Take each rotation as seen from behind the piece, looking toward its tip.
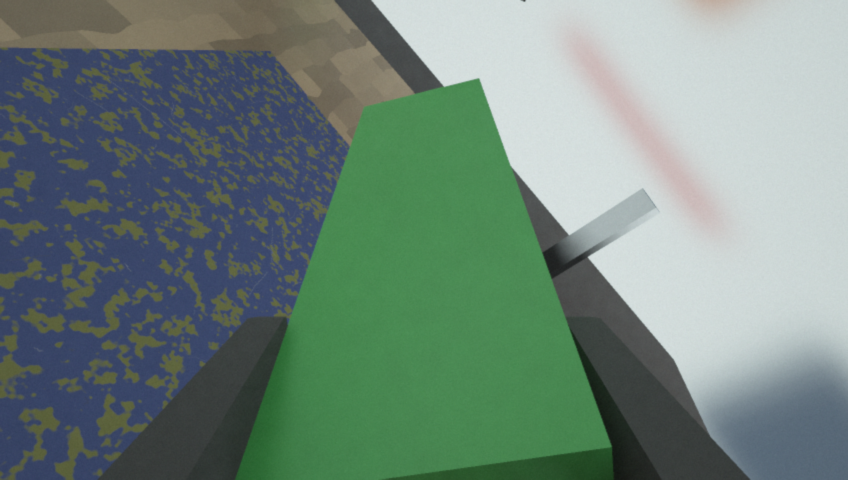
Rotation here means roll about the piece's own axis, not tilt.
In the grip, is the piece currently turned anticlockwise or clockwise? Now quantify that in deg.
Anticlockwise, 14 deg
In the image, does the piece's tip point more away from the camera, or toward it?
Away
